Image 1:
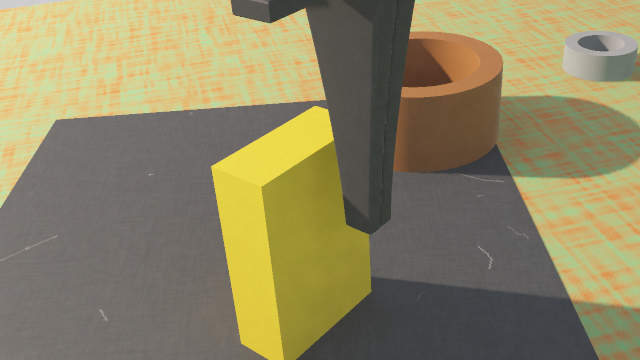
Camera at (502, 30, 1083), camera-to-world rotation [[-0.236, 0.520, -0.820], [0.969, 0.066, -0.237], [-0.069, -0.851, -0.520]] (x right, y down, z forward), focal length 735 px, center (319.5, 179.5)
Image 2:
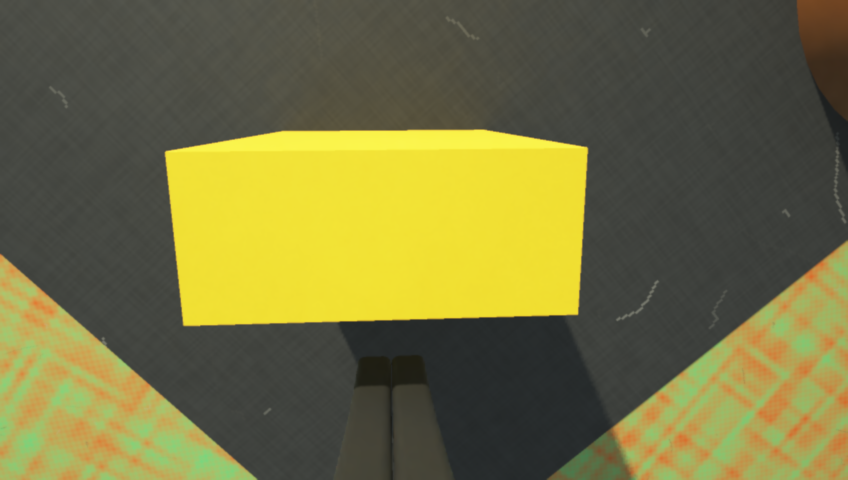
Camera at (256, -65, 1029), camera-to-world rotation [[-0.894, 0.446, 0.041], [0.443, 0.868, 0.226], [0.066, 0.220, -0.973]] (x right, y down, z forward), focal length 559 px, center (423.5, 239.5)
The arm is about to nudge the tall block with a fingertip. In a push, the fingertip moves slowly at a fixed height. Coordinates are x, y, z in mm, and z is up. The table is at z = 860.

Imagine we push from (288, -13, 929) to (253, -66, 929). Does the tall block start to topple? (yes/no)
yes
